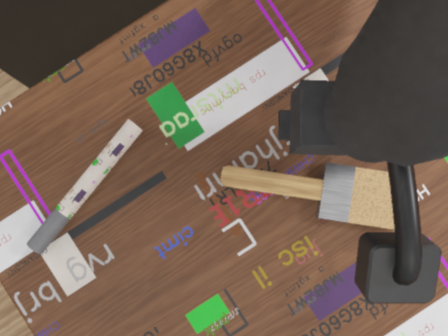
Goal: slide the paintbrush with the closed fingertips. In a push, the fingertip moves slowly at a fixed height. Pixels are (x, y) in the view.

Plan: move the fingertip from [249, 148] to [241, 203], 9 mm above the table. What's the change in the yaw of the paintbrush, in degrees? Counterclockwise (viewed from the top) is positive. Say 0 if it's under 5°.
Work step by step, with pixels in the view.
In the view, it goes mostly down.
The center of mass is at [327, 191].
The push's line passes left of the center of mass.
Pushing down, left of the center of mass, turns it counterclockwise.
Answer: 20
